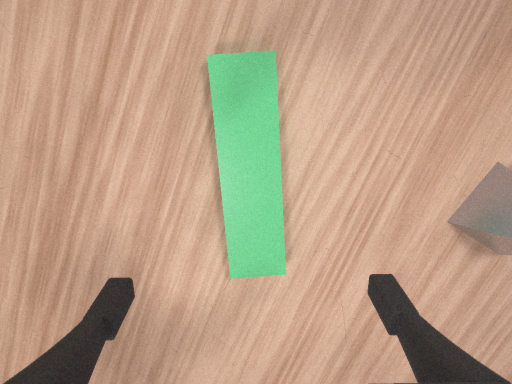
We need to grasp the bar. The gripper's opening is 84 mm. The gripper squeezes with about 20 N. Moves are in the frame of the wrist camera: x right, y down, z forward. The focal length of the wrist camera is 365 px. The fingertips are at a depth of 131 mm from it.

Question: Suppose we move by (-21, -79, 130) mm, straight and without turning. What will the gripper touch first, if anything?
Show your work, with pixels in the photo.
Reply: Path of the gripper's tip: (251, 286) to (224, 129)
Height above the table: 137 mm to -11 mm
After 143 mm, a finger hits the table at (286, 139).
Answer: The table

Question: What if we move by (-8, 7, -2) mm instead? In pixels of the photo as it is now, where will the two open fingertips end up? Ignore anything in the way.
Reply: (108, 310) and (346, 306)

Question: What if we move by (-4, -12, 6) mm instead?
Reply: (129, 251) and (353, 248)

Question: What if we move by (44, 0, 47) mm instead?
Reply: (257, 262) and (428, 260)

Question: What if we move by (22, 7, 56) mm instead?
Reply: (214, 273) and (377, 270)

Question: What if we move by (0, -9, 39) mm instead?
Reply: (161, 246) and (342, 244)

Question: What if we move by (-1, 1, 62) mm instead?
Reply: (172, 258) and (330, 256)

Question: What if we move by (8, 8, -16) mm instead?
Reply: (142, 325) and (407, 321)

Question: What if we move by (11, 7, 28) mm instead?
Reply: (180, 288) and (372, 285)
